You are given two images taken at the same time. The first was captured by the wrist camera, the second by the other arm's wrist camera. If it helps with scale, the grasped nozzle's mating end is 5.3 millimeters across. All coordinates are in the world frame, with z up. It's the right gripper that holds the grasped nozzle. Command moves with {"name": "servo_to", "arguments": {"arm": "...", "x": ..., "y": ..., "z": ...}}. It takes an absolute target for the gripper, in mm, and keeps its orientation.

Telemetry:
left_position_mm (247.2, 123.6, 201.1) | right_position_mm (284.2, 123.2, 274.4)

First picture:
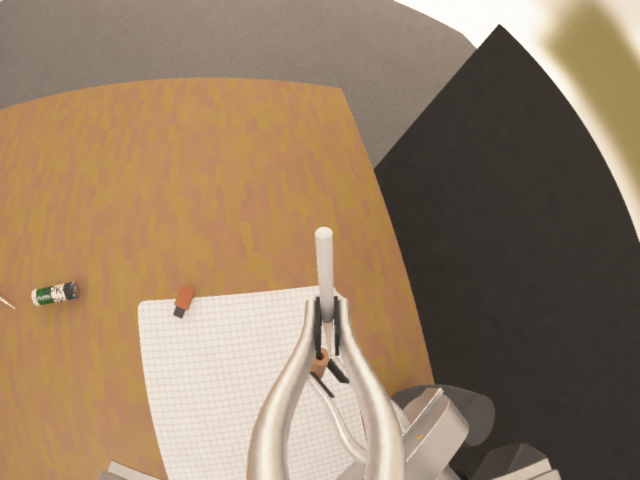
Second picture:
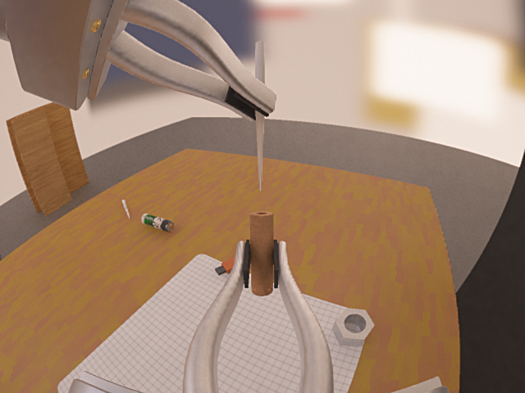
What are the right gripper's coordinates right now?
(284.2, 123.2, 274.4)
